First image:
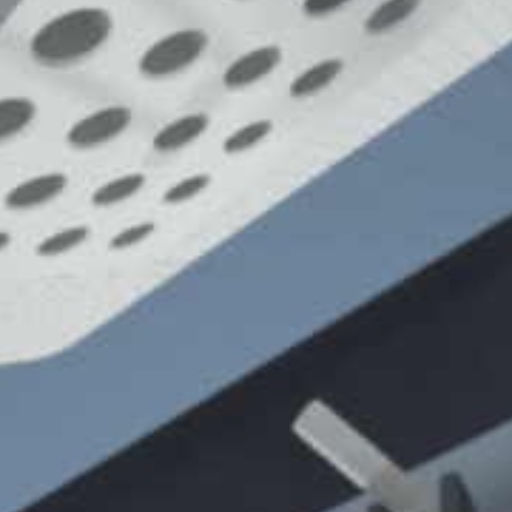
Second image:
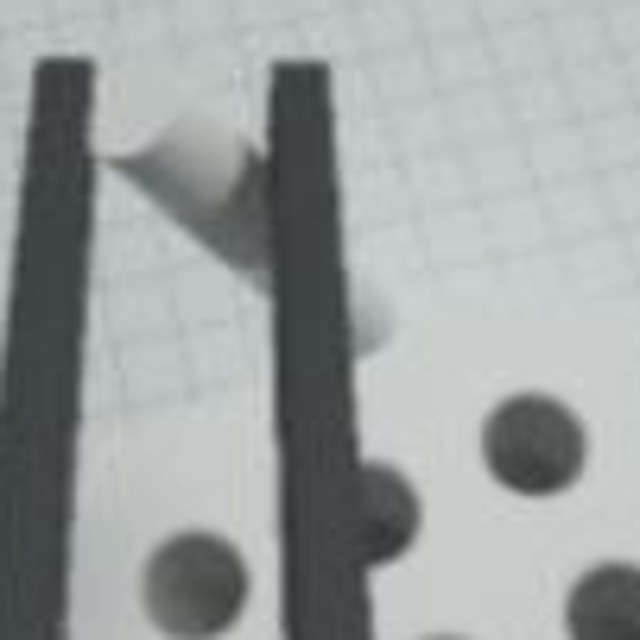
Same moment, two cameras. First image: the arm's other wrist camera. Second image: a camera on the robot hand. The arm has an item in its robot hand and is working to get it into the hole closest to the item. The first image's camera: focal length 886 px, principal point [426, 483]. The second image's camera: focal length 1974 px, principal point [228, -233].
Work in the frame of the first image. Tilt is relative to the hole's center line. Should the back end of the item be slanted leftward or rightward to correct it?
It should be slanted leftward.
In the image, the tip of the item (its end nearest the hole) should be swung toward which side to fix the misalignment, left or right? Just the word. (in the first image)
right
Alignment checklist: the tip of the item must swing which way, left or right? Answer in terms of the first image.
right
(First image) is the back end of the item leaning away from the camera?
no
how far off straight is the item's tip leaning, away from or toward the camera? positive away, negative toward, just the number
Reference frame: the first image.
+6°
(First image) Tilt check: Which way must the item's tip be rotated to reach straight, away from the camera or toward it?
The tip must be rotated 6° toward the camera.
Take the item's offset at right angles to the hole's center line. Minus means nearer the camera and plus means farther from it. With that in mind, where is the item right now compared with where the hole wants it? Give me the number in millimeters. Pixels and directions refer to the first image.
-1.2 mm
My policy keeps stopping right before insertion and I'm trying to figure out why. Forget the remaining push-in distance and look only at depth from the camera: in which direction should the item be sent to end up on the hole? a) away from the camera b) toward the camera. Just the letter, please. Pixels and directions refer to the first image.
a
